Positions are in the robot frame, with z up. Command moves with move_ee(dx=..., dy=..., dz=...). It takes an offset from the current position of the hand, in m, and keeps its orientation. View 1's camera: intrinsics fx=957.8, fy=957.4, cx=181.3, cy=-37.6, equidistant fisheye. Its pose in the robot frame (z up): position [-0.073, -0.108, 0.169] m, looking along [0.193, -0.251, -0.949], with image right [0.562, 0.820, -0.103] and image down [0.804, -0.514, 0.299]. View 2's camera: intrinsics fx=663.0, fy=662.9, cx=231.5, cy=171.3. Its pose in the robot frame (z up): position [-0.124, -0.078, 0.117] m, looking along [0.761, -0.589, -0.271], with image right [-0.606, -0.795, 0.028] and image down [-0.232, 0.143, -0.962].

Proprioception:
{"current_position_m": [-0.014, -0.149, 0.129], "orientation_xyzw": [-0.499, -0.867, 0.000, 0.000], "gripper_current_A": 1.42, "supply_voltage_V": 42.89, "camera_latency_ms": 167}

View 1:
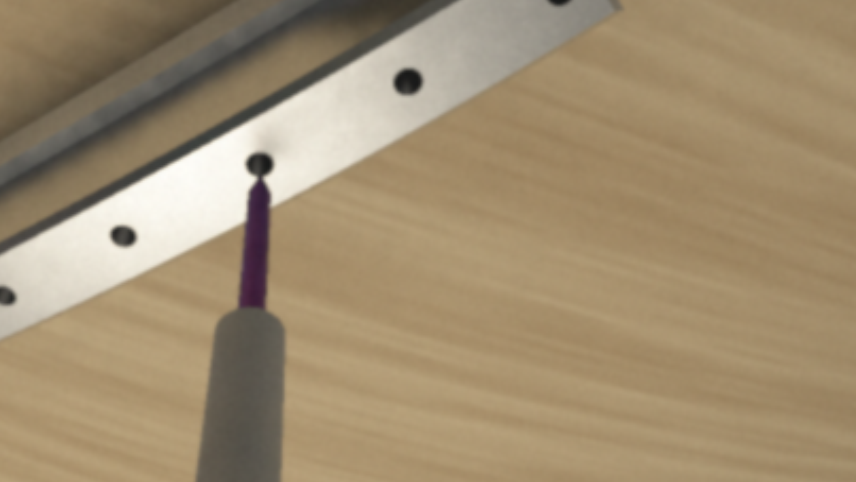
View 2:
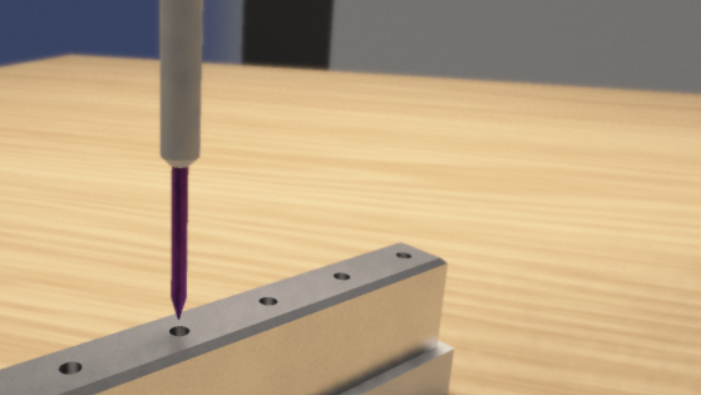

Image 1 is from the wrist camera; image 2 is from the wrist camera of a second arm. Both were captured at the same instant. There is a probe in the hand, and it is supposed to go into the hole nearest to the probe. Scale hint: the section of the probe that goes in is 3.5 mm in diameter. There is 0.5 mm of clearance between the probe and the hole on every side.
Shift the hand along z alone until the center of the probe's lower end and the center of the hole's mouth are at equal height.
move_ee(dx=0.000, dy=0.000, dz=-0.003)
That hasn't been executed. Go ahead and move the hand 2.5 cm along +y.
move_ee(dx=0.000, dy=0.025, dz=0.000)
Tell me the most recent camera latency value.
167 ms
